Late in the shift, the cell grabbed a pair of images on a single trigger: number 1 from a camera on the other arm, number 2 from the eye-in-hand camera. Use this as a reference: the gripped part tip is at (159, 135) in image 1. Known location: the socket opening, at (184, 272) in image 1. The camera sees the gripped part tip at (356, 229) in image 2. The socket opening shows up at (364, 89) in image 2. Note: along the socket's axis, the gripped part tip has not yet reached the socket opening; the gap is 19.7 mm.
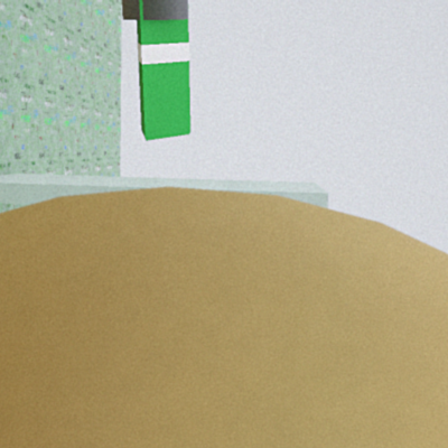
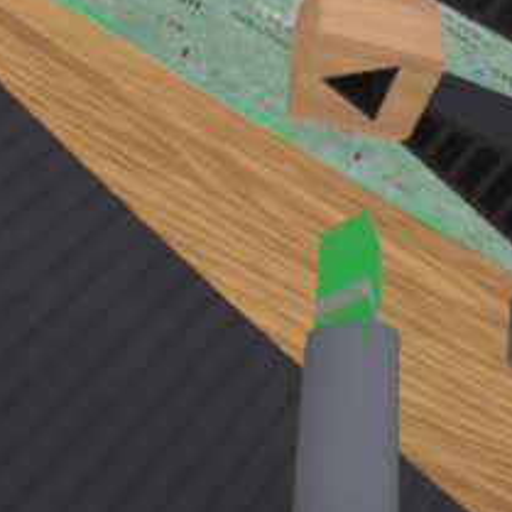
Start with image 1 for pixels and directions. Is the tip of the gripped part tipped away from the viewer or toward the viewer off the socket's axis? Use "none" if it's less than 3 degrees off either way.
none
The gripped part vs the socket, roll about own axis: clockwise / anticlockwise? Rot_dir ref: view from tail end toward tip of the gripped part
Anticlockwise
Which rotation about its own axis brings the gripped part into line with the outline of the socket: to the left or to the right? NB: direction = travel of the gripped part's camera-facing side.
Left
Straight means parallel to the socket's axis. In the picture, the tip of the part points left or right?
right
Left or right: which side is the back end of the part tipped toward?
Left
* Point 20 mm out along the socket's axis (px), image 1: (185, 133)
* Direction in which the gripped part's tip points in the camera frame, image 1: [0.02, 0.94, 0.34]
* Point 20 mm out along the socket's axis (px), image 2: (367, 212)
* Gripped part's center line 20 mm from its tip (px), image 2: (350, 380)
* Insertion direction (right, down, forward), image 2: [0.01, -0.67, 0.75]
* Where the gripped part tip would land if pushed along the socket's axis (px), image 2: (355, 108)
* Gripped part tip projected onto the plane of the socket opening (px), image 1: (159, 272)
